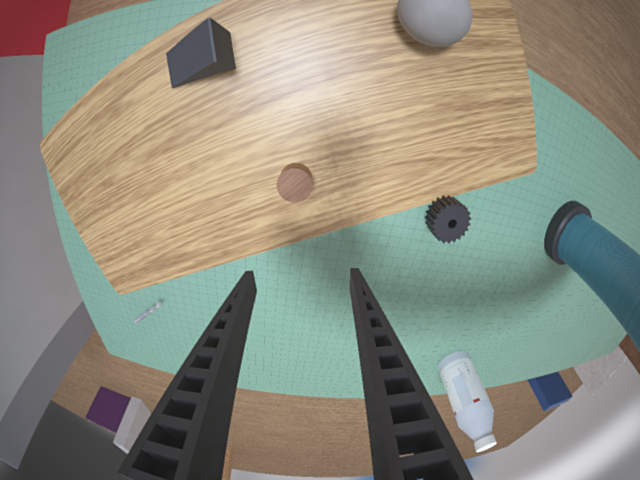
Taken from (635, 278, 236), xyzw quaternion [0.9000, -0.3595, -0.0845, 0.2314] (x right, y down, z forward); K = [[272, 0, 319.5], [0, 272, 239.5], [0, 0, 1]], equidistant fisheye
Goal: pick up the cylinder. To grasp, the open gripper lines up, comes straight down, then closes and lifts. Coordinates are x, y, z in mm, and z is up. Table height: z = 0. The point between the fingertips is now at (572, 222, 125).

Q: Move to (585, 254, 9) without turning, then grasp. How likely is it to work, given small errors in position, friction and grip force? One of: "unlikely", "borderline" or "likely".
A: borderline
